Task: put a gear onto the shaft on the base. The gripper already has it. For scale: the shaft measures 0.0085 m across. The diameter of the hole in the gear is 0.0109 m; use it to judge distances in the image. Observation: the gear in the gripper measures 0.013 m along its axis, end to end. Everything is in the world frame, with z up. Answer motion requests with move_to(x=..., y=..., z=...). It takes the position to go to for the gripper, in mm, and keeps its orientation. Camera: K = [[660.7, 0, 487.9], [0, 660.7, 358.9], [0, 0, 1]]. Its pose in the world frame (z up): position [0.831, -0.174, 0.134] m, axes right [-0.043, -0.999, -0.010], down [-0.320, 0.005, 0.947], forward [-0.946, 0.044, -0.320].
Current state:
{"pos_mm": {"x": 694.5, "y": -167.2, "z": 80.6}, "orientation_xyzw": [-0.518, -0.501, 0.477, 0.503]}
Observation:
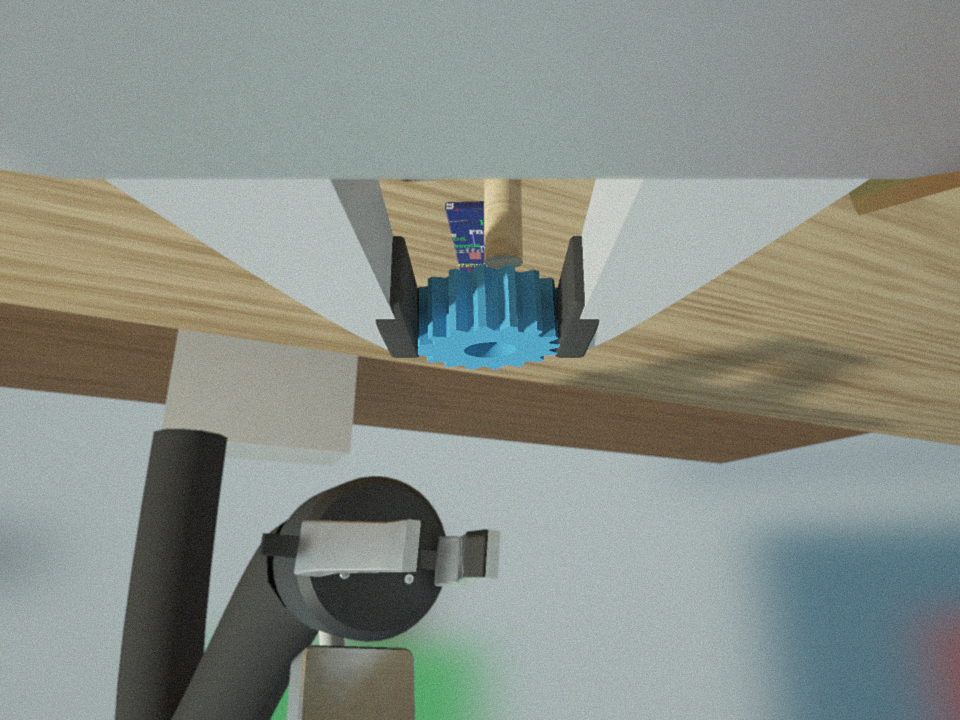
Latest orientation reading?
[-0.518, -0.501, 0.477, 0.503]
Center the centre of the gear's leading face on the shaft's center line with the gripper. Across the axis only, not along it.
move_to(x=690.7, y=-170.7, z=80.3)
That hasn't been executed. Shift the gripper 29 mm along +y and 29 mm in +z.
move_to(x=694.5, y=-138.2, z=109.6)
